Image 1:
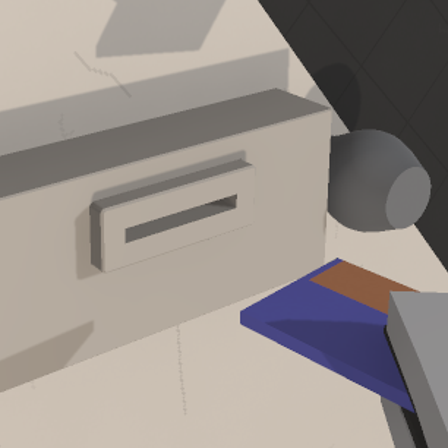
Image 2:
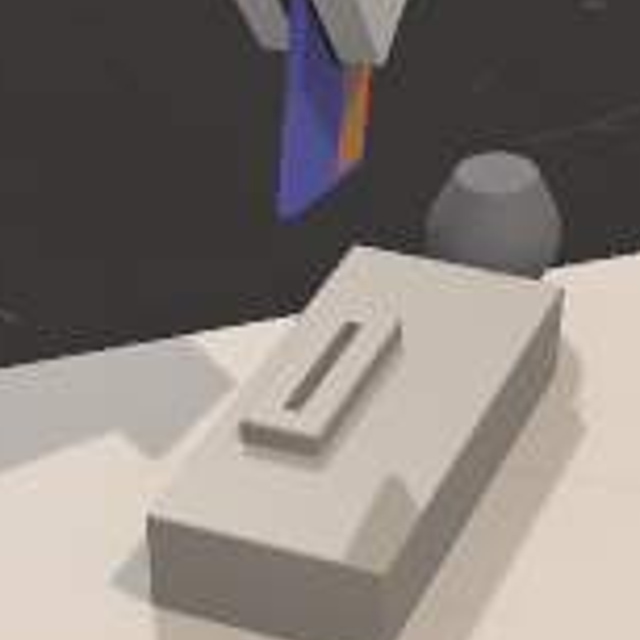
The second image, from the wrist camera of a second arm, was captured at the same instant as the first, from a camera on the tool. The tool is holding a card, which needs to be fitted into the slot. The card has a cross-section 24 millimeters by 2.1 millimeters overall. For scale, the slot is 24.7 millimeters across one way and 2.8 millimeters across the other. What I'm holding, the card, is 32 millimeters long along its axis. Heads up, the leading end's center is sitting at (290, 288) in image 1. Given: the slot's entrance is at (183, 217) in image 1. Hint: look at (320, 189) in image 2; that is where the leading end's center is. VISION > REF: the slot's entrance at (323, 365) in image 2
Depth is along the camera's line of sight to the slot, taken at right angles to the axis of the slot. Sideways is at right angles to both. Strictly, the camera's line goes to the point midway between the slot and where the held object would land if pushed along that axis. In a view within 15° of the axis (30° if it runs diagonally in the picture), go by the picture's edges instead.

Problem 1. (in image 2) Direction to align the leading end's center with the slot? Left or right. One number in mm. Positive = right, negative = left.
0.5
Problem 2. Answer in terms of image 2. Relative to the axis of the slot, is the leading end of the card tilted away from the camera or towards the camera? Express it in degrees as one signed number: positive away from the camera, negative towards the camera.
-9.0
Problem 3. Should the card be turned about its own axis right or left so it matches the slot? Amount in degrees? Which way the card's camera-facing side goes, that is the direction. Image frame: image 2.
Right, 1.1 degrees
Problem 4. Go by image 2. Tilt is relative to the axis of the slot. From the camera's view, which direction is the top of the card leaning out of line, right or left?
Right
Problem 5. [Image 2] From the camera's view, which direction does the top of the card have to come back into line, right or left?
Left
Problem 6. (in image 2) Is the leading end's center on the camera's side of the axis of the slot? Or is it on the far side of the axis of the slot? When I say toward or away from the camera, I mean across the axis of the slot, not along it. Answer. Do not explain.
Camera's side
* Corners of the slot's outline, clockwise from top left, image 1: (125, 228), (236, 194), (236, 207), (125, 243)
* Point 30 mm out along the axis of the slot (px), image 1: (303, 289)
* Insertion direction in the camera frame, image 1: [-0.53, -0.22, 0.82]
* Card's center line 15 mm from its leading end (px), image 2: (329, 76)
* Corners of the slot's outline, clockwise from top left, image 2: (346, 321), (363, 324), (299, 412), (281, 408)
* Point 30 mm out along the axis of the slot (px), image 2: (324, 174)
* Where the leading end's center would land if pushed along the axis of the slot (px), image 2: (320, 370)
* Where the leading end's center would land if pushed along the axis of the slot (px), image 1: (176, 220)
